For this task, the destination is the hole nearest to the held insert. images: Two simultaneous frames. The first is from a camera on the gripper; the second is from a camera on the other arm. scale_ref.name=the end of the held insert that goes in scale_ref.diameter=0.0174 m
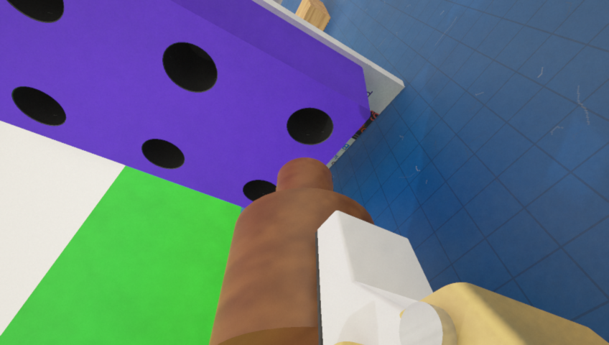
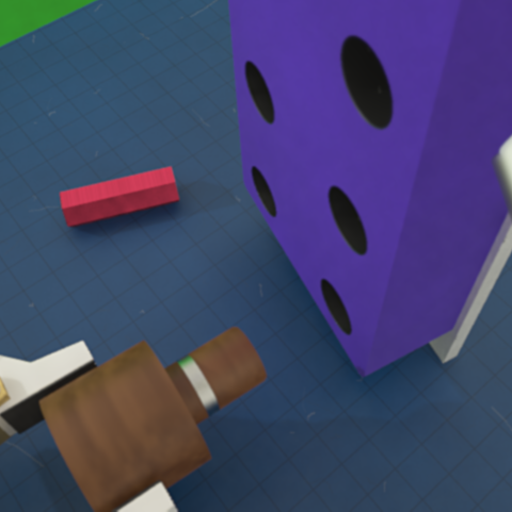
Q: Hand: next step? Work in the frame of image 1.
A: Tilt the held insert's rear end 3° left and 6° to the far side, pivoting on its leading end. Shift the held insert 0.7 mm right and 2.2 mm to the far side. Then push it straight in.
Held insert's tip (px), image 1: (304, 177)
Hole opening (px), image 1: (310, 127)
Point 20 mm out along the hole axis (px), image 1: (307, 163)
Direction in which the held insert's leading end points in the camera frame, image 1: [0.00, -0.66, 0.75]
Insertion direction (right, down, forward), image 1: [0.05, -0.73, 0.69]
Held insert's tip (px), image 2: (250, 352)
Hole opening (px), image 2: (335, 306)
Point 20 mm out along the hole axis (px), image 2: (275, 336)
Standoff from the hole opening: 28.7 mm
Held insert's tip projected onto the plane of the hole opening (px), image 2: (338, 308)
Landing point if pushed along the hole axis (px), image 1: (308, 122)
